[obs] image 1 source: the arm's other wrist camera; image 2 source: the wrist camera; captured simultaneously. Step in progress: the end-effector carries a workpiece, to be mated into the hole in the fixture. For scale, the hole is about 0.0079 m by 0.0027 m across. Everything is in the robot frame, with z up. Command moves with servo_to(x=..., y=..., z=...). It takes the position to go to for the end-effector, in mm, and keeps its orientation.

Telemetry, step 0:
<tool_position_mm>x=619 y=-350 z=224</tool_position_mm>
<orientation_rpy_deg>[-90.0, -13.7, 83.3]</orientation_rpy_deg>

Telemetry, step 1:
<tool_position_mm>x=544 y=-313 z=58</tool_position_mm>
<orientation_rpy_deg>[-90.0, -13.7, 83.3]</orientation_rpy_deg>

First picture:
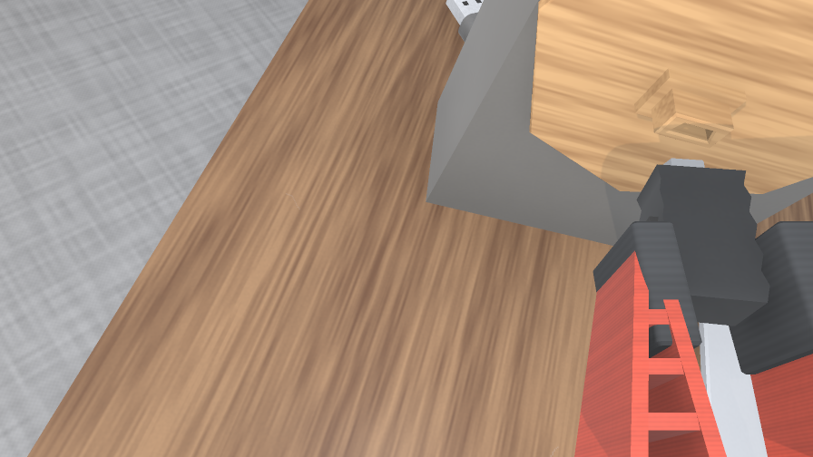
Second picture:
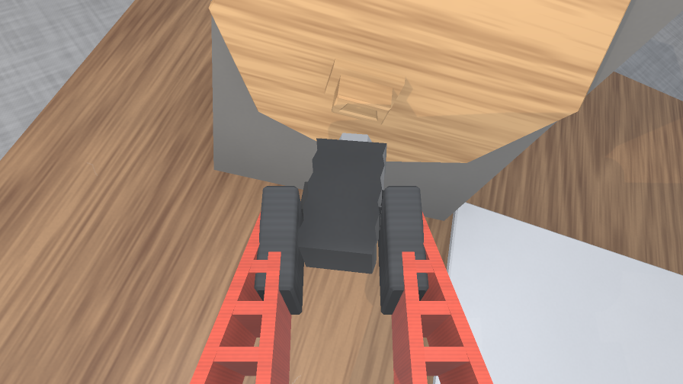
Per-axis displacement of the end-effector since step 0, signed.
x=-75 y=37 z=-166

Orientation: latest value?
[-90.0, -13.7, 83.3]
